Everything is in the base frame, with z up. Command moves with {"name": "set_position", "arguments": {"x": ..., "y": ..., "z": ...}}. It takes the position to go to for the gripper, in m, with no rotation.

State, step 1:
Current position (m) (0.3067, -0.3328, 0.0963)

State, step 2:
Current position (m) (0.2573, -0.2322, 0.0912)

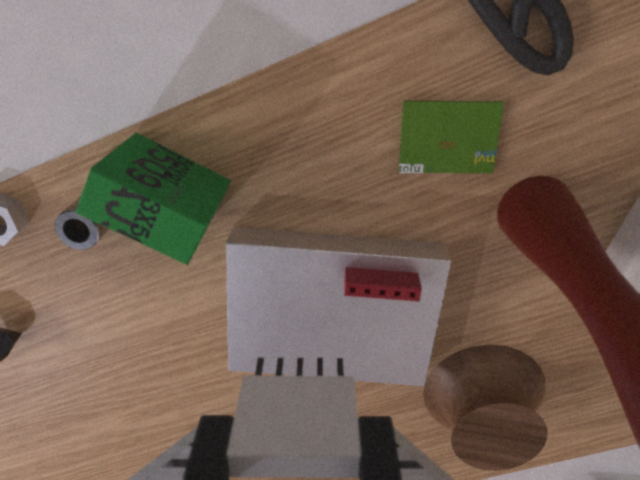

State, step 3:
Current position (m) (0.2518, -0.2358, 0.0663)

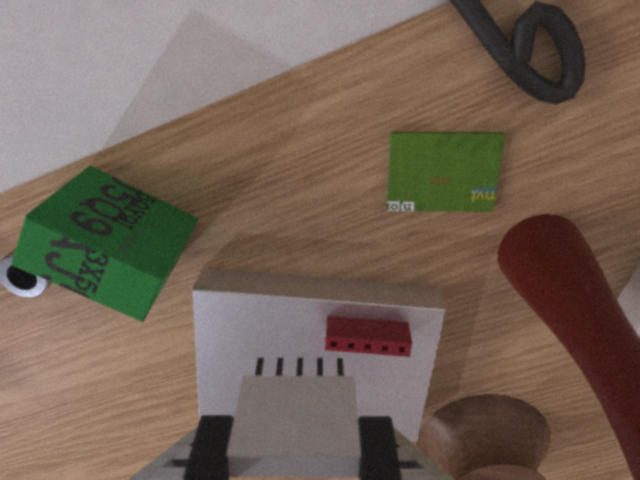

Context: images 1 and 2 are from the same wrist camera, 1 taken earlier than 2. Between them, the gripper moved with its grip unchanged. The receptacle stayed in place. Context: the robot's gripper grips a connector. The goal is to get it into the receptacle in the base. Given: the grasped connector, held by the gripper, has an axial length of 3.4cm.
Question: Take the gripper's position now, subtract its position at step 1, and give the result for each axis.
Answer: (-0.0549, 0.0970, -0.0300)

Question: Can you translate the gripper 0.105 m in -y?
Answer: {"name": "set_position", "arguments": {"x": 0.2518, "y": -0.3408, "z": 0.0663}}
